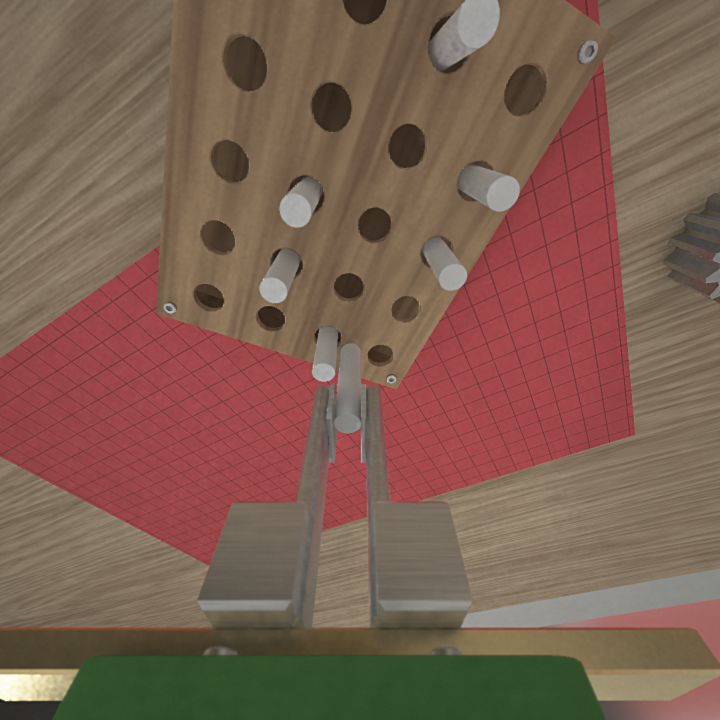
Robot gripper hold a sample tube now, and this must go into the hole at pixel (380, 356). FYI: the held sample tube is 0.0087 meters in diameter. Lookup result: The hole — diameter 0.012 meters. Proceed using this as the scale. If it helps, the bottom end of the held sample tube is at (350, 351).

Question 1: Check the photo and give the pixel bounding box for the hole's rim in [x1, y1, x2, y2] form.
[367, 345, 393, 366]

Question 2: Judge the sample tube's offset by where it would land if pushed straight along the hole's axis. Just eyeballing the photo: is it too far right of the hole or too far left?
It's too far left.

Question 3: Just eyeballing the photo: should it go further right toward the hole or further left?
It should go further right.

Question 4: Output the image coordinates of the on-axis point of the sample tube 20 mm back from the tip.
(349, 378)

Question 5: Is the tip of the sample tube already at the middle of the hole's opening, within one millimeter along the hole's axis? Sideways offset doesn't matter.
No

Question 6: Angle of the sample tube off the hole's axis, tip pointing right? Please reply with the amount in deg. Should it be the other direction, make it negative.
0.6

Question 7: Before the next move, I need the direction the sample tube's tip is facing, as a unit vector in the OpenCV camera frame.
[0.00, -0.55, 0.84]

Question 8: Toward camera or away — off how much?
6.6 mm toward the camera.

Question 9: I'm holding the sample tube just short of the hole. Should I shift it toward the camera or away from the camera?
I should shift it away from the camera.

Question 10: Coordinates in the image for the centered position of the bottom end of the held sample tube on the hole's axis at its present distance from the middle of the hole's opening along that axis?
(381, 361)

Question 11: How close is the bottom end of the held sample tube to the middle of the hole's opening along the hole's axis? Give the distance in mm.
4.4 mm

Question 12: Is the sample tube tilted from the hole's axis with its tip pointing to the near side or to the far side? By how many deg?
Far side, 2.5°

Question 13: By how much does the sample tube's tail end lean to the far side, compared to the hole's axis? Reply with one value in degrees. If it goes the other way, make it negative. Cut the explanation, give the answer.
-2.5
